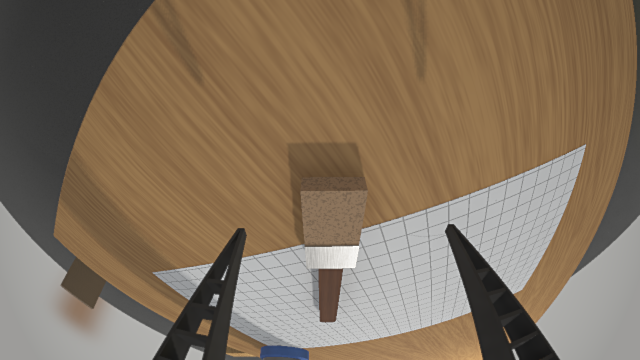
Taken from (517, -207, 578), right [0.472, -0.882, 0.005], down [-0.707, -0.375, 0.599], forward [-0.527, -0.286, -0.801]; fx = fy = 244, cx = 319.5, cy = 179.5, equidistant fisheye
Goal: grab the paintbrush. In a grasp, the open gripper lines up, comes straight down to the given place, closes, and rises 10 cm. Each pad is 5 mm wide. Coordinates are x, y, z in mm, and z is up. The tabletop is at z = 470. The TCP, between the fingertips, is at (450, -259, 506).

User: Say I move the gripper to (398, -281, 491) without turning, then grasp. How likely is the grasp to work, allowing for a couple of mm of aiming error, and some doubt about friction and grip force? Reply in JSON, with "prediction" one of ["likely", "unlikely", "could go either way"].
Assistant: {"prediction": "unlikely"}

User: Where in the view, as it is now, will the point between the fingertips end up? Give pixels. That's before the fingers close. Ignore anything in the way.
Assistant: (333, 270)

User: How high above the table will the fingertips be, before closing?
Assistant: 21 mm
